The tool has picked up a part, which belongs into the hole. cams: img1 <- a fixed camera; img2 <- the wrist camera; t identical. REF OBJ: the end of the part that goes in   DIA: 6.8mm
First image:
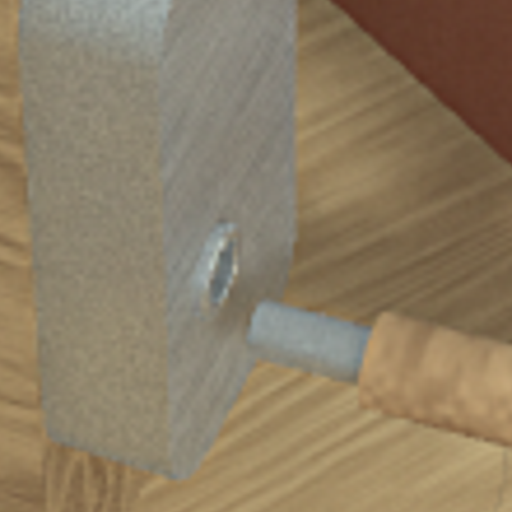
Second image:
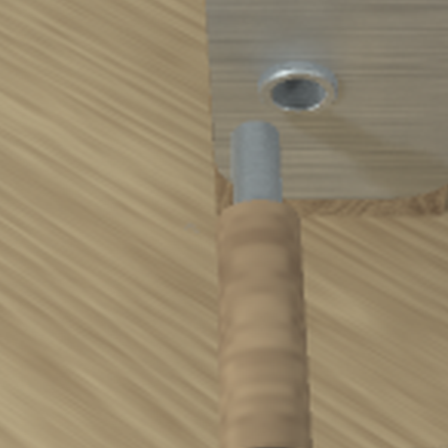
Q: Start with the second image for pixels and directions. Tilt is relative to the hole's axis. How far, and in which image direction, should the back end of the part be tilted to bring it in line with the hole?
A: 2.0° to the left

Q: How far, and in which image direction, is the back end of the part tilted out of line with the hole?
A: 2.0° to the right
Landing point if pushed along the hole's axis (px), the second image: (255, 96)
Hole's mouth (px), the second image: (297, 95)
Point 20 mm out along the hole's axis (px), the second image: (299, 216)
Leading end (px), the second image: (255, 133)
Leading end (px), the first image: (256, 327)
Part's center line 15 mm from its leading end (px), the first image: (379, 360)
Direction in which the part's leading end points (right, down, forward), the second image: [-0.03, -0.78, 0.62]

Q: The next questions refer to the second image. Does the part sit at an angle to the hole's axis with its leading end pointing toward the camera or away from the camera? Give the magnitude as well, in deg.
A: 0.0°
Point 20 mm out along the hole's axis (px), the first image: (385, 321)
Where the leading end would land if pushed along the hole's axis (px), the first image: (204, 311)

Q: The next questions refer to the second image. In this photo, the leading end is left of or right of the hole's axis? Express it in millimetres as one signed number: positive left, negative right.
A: 6
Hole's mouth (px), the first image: (224, 273)
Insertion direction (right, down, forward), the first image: [-0.94, -0.25, 0.23]

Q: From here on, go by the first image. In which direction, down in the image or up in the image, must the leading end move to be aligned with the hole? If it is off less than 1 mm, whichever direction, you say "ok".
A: Up

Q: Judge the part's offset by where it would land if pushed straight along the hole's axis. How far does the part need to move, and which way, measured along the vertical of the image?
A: 5 mm toward the top
